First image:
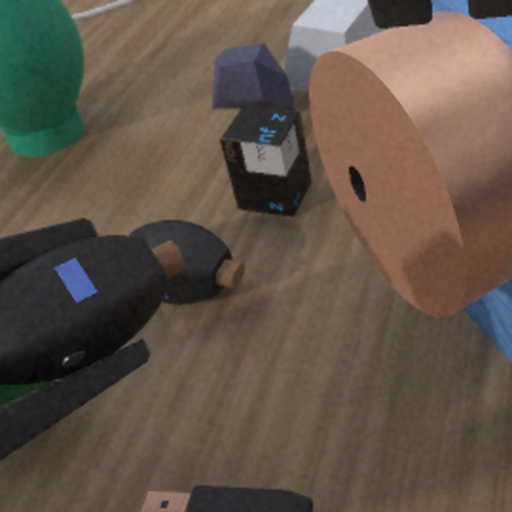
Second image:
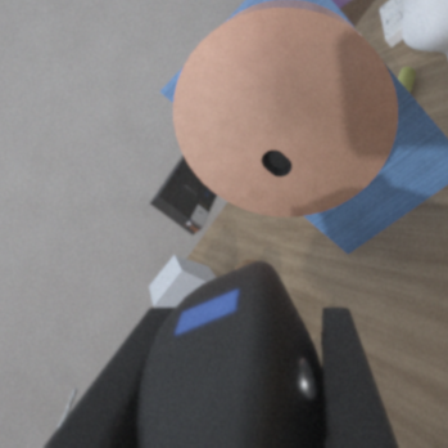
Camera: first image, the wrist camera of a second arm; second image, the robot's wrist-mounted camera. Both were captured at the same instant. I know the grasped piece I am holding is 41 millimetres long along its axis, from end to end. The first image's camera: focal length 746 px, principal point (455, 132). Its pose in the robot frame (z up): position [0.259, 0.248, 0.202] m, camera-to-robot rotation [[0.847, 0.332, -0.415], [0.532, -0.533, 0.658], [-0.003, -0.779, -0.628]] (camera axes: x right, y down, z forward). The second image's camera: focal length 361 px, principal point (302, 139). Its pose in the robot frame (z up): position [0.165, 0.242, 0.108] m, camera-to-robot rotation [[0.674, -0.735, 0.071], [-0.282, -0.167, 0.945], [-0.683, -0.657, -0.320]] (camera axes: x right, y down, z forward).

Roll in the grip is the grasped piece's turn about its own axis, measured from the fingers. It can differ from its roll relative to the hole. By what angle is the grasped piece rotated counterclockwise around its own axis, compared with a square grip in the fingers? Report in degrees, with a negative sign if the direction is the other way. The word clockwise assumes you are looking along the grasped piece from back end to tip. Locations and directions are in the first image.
23
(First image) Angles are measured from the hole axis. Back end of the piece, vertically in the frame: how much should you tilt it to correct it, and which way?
2°, up
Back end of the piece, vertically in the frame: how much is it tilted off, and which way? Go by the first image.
2°, down
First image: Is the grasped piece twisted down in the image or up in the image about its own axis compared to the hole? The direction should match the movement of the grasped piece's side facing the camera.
Down
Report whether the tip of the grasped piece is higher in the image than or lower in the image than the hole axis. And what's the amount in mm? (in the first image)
Higher, 2.9 mm
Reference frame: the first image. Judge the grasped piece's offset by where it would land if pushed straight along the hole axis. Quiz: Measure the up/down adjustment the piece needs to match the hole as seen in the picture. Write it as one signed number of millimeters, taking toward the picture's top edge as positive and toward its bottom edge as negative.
-2.9 mm
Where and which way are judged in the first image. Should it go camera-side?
Yes.
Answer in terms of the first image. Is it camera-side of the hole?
No.
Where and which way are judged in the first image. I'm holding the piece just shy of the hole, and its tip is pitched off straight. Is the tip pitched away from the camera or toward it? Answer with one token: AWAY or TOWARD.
AWAY
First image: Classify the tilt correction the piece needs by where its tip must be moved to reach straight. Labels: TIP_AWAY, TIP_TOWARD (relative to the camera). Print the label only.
TIP_TOWARD
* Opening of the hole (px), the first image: (357, 184)
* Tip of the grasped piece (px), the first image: (176, 255)
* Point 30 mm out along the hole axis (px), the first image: (249, 234)
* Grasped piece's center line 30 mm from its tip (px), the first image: (42, 324)
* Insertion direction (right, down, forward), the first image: [0.80, -0.38, 0.46]
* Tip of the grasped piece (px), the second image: (252, 276)
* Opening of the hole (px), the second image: (276, 163)
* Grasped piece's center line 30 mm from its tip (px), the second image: (236, 418)
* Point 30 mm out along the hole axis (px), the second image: (271, 221)
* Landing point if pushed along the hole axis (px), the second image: (267, 167)
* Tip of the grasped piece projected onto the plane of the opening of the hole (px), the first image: (350, 174)
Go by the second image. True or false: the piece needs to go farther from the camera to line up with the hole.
False
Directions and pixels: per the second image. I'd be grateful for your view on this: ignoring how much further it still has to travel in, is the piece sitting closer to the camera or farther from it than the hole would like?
farther
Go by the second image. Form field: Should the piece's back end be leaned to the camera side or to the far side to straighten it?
The back end should be leaned 10° to the far side.
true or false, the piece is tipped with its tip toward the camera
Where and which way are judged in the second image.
false
